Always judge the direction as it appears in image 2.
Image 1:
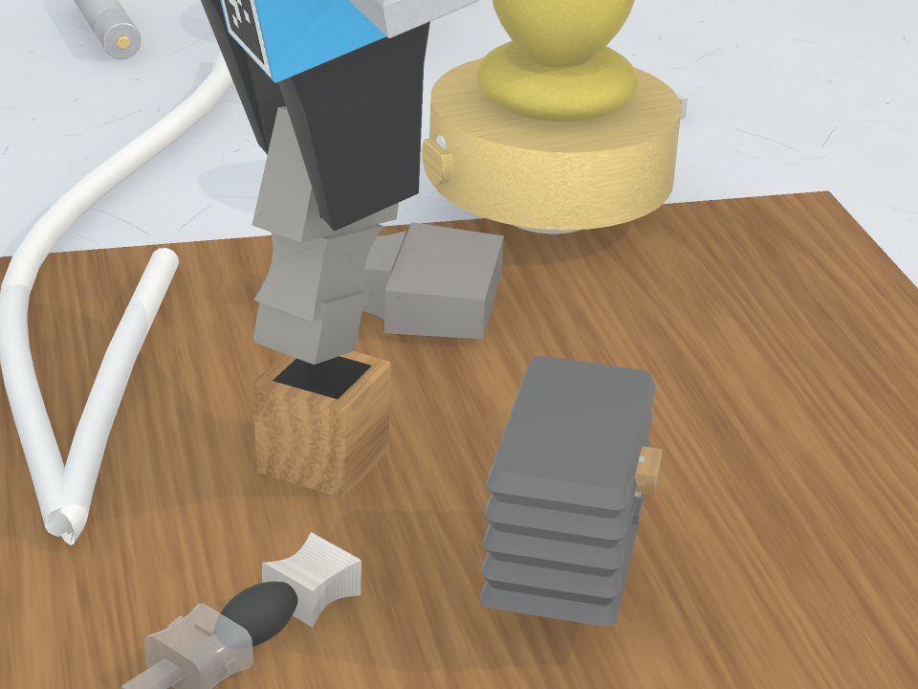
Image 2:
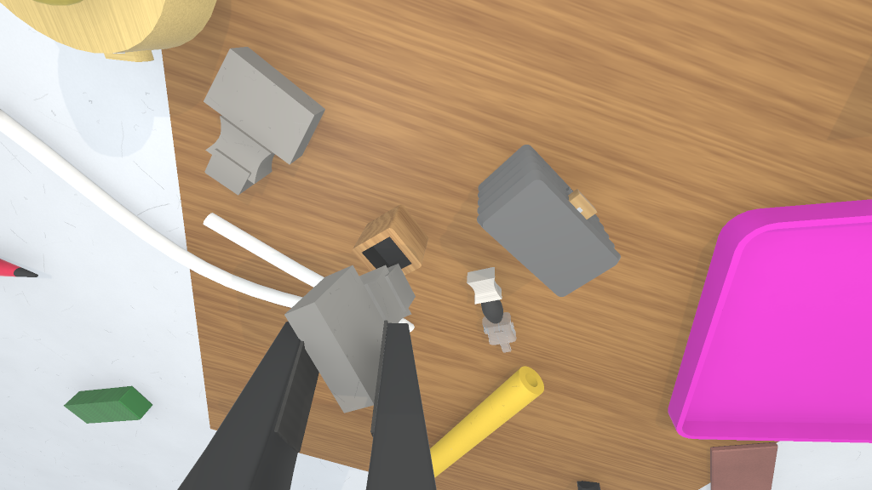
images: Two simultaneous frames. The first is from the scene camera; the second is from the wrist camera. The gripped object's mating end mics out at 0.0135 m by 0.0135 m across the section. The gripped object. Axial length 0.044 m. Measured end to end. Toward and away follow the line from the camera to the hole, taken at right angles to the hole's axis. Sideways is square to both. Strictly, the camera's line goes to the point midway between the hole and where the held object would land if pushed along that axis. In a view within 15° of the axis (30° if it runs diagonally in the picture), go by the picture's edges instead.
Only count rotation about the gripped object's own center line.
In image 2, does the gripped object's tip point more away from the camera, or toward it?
Away

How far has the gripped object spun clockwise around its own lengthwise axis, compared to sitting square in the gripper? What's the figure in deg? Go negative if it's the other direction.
-27.3
